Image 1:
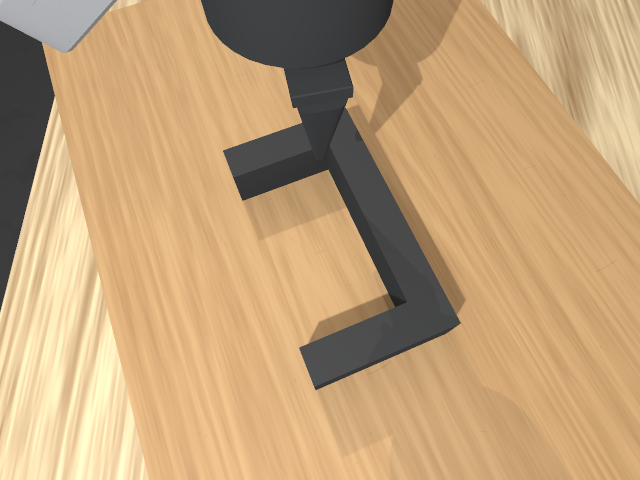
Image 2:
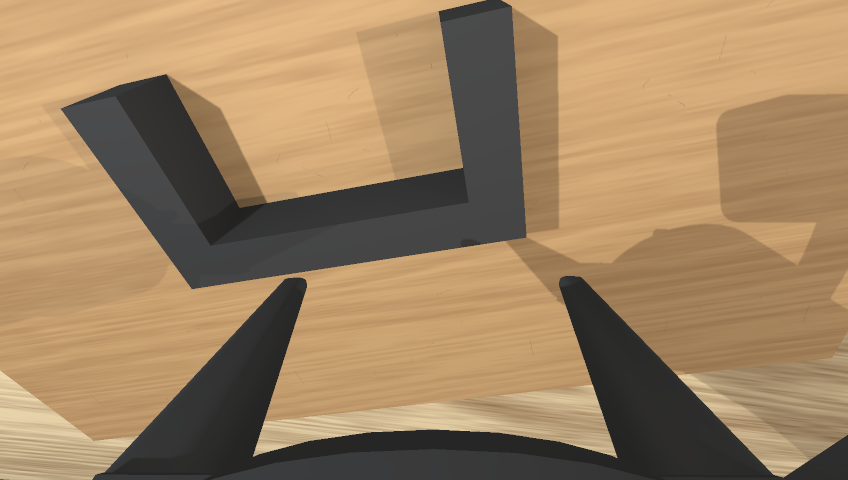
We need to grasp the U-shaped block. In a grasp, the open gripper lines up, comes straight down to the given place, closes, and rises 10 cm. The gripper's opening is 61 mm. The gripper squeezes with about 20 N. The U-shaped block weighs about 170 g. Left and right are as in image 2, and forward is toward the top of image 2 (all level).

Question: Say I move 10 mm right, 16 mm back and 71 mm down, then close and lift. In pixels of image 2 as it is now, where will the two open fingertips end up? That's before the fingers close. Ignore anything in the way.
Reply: (381, 197) and (529, 196)

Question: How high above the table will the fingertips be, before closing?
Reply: 25 mm

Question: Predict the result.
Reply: It's held firmly, and lifts cleanly.

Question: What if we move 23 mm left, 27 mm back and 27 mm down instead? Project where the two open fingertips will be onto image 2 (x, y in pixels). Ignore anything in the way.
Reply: (273, 288) and (453, 287)

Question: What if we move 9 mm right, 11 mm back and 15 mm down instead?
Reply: (358, 276) and (570, 275)

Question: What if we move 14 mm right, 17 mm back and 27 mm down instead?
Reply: (380, 267) and (570, 266)
